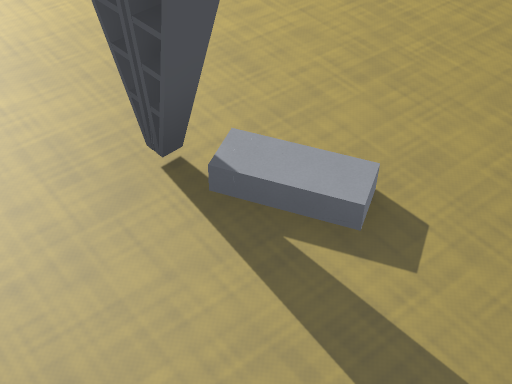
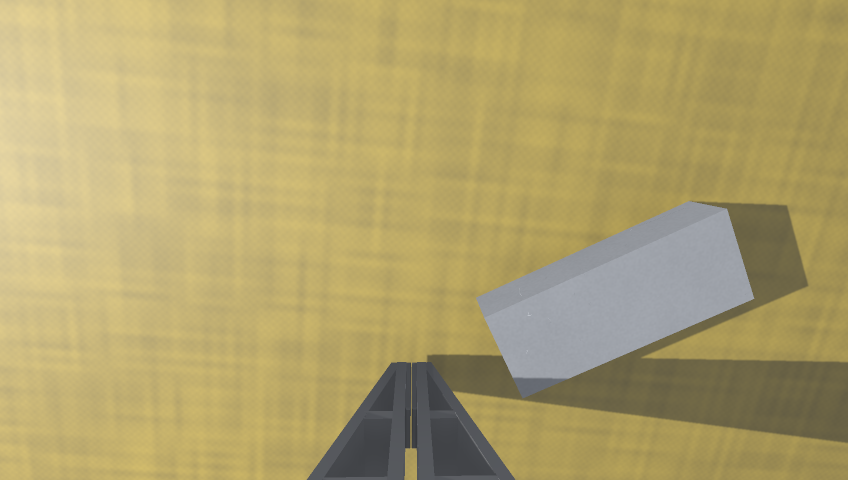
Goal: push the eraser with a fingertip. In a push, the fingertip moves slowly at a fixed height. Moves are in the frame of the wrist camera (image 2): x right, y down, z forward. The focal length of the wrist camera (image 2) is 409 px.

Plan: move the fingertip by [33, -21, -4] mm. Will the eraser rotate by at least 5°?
Yes.
